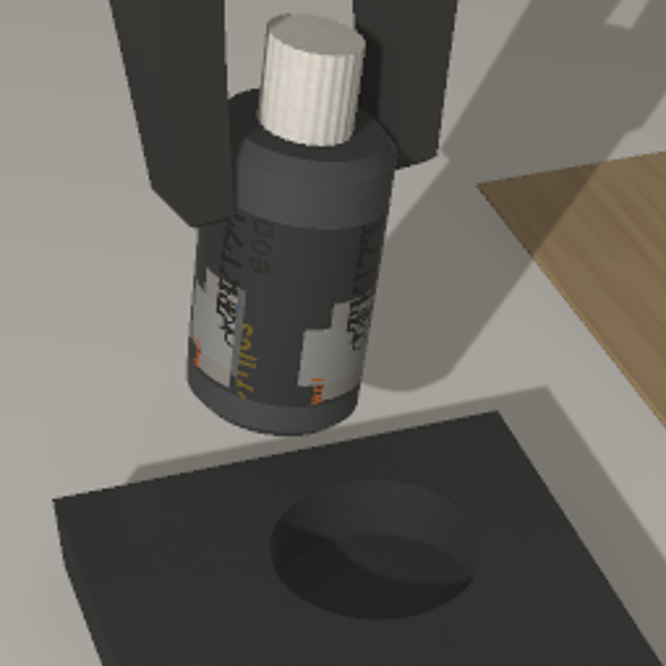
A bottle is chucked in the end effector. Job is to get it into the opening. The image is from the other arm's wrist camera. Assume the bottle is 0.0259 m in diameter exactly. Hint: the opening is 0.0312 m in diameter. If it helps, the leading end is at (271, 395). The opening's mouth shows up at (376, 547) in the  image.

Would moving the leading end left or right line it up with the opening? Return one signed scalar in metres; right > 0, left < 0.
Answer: 0.015
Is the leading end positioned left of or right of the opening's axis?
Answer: left
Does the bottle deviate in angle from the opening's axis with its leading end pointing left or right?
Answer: left
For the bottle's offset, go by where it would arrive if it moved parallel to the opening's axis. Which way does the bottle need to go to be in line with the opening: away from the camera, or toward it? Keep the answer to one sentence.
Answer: It needs to go toward the camera.
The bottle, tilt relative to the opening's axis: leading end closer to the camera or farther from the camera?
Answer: closer
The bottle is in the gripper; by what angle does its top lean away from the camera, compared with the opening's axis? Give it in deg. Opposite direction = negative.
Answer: 4
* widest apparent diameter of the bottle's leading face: 146 px
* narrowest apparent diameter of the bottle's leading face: 77 px
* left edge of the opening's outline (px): (269, 548)
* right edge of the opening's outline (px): (481, 546)
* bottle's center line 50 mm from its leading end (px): (312, 68)
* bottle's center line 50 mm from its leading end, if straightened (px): (254, 76)
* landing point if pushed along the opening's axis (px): (274, 438)
